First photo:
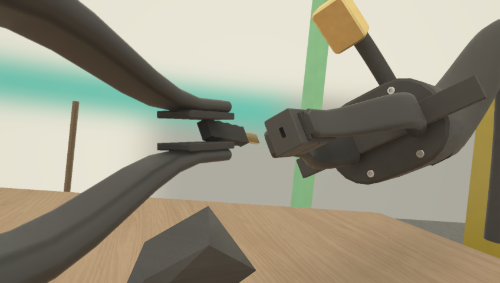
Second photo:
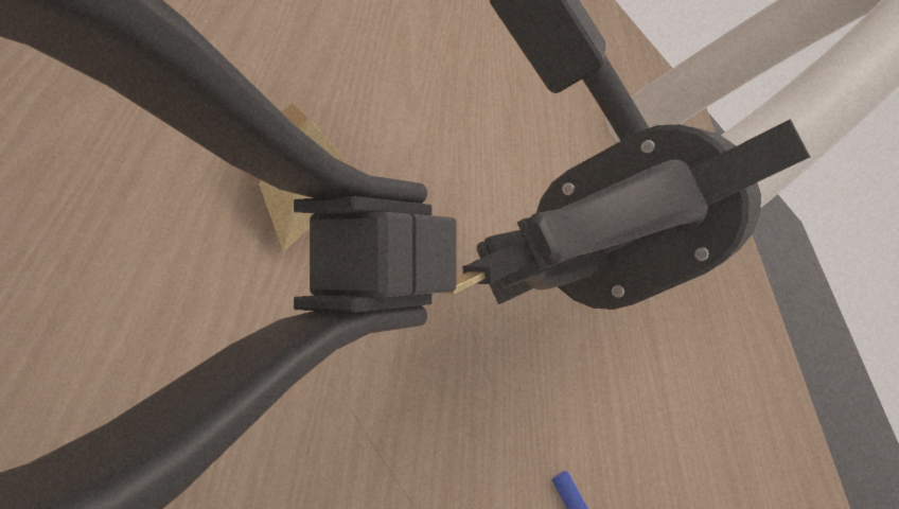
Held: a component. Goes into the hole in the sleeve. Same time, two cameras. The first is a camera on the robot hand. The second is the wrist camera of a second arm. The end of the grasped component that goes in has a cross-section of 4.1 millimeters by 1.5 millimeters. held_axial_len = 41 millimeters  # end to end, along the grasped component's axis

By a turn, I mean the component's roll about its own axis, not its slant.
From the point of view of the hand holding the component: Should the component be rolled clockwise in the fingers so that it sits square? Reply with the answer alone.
yes
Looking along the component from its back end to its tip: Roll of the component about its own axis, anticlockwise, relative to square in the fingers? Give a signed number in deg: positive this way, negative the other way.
25
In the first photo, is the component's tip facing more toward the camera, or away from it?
away
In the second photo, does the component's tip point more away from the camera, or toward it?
toward
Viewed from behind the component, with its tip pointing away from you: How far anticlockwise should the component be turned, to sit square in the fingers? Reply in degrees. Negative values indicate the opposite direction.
-25
